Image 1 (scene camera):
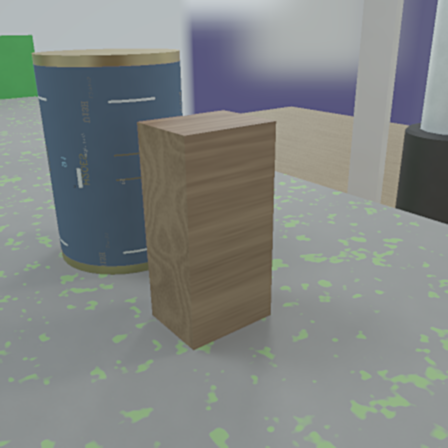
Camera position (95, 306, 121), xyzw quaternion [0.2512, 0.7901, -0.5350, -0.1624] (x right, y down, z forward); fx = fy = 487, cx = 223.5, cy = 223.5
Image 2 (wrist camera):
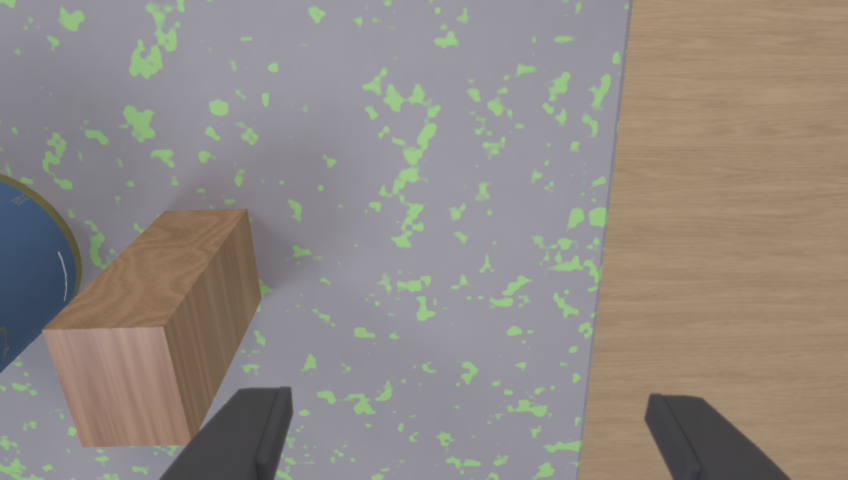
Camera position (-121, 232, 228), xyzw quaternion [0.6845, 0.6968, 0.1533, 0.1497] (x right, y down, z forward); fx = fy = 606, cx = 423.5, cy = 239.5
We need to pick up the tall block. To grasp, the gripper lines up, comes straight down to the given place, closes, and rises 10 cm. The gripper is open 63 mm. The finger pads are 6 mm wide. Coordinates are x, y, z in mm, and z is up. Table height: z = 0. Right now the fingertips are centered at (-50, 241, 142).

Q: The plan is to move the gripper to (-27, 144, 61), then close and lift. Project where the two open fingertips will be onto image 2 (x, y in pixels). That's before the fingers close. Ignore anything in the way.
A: (36, 281) and (237, 286)

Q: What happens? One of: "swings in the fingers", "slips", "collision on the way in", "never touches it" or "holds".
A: holds

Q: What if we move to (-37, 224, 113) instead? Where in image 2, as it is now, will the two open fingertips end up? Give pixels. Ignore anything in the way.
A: (246, 357) and (520, 363)
